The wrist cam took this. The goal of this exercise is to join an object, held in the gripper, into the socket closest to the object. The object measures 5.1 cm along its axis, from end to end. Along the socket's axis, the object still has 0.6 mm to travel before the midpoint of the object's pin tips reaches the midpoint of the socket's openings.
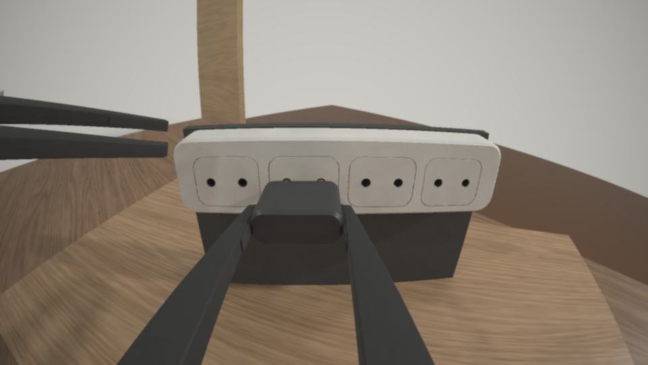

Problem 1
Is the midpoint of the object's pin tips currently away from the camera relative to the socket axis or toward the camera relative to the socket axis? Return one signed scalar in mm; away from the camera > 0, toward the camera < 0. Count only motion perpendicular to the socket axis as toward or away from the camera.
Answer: -0.1

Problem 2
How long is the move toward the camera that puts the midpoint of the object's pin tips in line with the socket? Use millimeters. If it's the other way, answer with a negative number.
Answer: -0.1

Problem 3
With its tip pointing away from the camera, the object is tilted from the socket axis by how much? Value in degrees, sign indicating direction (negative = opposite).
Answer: 2.7

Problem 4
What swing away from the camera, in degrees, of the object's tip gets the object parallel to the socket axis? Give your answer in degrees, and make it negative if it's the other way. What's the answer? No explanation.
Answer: -2.7

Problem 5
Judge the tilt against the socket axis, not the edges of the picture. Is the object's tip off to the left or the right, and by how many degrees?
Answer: The right, 2.3°

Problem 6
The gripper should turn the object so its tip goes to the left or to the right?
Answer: So the tip goes to the left.

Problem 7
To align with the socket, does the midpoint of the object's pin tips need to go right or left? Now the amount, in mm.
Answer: right, 0.1 mm

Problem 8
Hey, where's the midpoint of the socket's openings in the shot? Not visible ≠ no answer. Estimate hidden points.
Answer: [303, 182]

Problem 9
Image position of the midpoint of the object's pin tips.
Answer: [303, 183]

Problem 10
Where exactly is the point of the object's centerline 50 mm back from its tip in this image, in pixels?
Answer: [296, 228]

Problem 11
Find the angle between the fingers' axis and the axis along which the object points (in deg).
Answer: 0.0°

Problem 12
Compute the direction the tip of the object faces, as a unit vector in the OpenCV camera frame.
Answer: [0.00, -0.36, 0.93]

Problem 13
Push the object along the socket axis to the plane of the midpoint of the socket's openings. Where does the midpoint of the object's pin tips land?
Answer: [303, 182]
